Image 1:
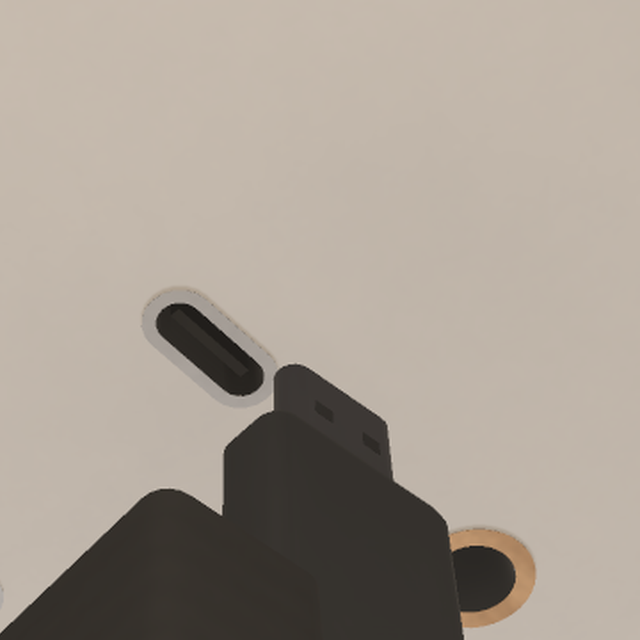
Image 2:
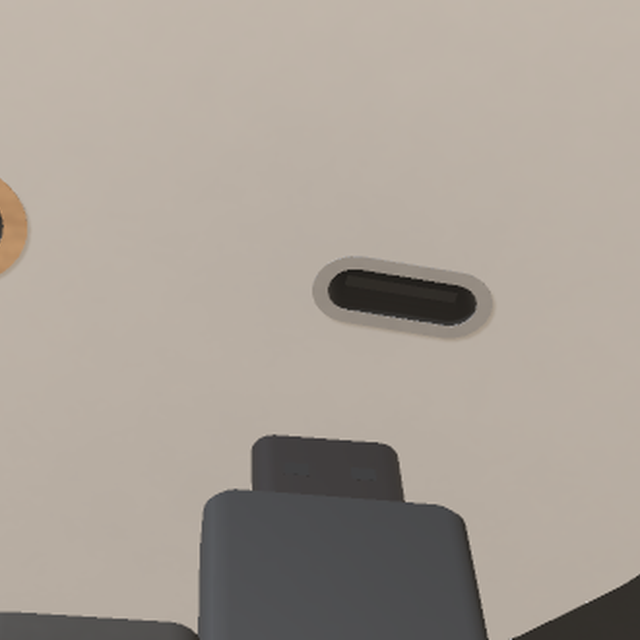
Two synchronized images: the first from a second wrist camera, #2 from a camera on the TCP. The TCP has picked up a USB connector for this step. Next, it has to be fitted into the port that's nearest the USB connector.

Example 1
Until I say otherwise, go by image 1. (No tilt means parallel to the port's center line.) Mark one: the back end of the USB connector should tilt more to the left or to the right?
right
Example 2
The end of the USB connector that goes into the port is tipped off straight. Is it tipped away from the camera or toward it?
toward
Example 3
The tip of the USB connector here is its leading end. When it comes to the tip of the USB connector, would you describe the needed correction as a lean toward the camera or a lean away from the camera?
Away
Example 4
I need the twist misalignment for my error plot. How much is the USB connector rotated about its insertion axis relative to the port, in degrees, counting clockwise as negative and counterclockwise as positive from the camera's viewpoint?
6.7°
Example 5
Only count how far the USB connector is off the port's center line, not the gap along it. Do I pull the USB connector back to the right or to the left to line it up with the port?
left
